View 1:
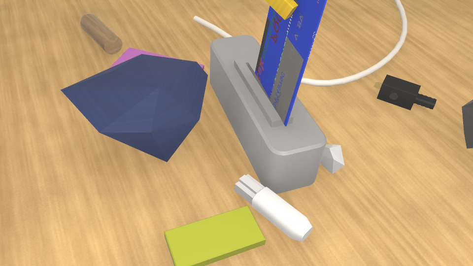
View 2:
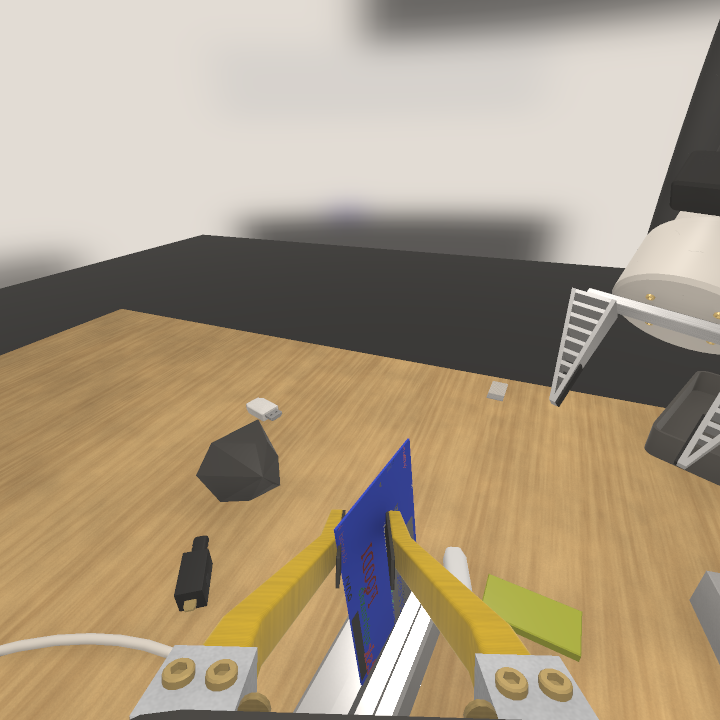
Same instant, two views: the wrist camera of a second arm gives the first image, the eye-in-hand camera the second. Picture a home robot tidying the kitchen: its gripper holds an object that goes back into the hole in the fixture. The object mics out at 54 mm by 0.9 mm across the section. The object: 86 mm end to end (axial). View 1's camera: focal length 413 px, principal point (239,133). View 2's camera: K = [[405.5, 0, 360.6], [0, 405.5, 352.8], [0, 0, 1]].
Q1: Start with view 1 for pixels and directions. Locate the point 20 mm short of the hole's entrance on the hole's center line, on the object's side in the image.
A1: (264,60)

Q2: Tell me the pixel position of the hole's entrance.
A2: (261,85)

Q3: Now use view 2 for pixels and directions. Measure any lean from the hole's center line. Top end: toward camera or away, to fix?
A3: toward

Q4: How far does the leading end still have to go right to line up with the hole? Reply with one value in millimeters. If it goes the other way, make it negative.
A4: -6.0

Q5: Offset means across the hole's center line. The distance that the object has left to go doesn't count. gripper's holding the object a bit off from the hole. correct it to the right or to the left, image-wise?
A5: to the left

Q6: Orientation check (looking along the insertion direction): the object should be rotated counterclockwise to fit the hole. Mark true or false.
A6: True

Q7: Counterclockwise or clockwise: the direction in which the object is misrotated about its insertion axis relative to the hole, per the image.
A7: clockwise

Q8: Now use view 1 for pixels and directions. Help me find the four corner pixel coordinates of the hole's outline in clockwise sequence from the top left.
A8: (245,62), (248,62), (280,112), (277,112)

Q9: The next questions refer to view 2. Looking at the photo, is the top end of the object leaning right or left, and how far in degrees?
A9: Left, 5°

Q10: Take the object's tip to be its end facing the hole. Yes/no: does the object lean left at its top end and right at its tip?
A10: yes

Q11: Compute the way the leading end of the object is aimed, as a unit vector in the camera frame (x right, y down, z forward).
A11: [0.10, 0.91, 0.40]

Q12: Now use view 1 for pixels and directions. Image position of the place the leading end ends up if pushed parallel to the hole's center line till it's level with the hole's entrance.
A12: (269,98)

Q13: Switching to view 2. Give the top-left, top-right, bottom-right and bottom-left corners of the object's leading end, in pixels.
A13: (415,580), (417,581), (364,682), (362,681)

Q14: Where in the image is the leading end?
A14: (392,626)

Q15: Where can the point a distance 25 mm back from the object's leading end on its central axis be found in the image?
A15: (388,589)

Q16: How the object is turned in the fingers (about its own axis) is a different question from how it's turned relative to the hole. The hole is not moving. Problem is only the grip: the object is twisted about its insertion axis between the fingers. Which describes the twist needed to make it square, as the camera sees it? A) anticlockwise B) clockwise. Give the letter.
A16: A

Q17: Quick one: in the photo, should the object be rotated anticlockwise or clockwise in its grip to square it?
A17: It should be rotated anticlockwise in its grip.

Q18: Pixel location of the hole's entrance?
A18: (378,654)

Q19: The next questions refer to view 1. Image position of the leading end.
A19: (269,97)

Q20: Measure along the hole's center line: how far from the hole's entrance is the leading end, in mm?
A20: 0.5 mm

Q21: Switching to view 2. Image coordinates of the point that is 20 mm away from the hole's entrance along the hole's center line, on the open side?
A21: (378,628)

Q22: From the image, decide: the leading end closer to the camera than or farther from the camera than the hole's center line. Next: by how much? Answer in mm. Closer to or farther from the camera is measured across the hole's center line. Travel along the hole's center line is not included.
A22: 11.9 mm farther

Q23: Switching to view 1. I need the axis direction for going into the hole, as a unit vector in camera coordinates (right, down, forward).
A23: [-0.06, 0.72, 0.69]

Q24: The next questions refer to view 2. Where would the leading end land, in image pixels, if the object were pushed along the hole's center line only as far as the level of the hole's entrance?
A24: (392,626)

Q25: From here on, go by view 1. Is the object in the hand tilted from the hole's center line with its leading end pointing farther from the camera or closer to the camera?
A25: Closer

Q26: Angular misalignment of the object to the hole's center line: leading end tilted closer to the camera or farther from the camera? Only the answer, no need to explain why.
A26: Closer

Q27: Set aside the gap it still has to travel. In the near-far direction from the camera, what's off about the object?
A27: It's too near the camera.
